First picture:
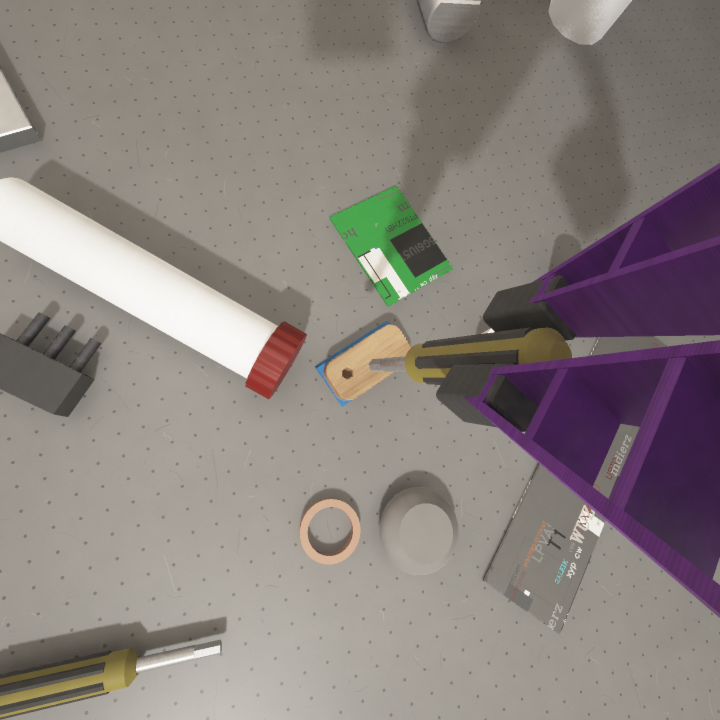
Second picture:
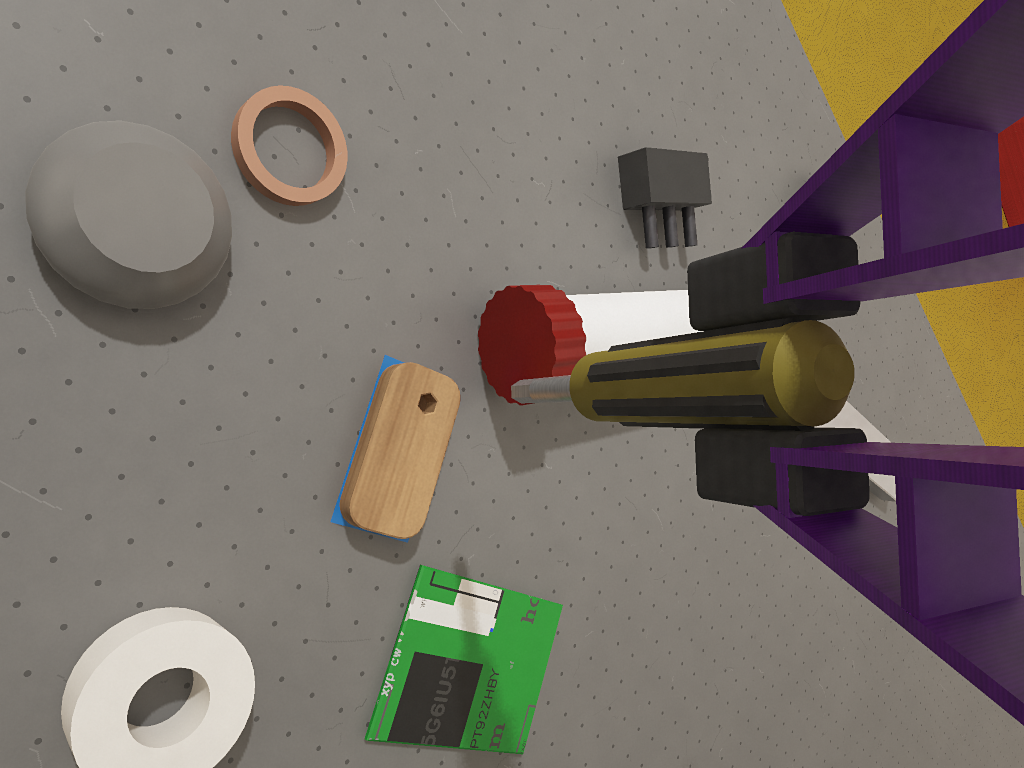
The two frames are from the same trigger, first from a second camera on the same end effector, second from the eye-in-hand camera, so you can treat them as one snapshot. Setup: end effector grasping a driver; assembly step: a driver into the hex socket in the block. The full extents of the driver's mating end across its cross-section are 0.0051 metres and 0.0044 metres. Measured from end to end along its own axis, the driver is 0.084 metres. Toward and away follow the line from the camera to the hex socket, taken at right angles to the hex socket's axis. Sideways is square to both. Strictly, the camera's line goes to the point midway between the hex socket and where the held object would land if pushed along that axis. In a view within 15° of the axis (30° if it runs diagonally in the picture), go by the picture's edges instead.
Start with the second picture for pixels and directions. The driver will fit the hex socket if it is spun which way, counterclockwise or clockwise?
clockwise
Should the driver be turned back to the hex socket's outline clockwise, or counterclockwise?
clockwise
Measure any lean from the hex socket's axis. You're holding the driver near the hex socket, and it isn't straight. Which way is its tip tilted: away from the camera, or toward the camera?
away
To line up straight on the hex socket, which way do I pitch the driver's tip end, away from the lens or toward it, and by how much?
Toward the lens, 10°
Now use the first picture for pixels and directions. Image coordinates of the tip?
[374, 365]
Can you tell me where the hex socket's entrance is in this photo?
[347, 373]
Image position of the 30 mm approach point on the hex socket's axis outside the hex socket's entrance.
[365, 365]
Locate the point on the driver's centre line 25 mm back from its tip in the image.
[407, 363]
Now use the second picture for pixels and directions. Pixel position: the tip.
[519, 391]
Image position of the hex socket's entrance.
[428, 403]
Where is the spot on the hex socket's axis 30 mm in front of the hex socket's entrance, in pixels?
[486, 401]
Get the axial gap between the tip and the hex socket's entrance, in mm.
44.4
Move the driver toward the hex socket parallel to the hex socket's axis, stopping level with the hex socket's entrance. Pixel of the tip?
[427, 397]
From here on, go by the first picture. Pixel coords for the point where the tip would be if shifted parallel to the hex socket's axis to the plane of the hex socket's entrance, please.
[345, 376]
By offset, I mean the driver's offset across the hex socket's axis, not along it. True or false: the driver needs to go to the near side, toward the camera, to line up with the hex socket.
False
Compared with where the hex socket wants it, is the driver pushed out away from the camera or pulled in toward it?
Pulled in
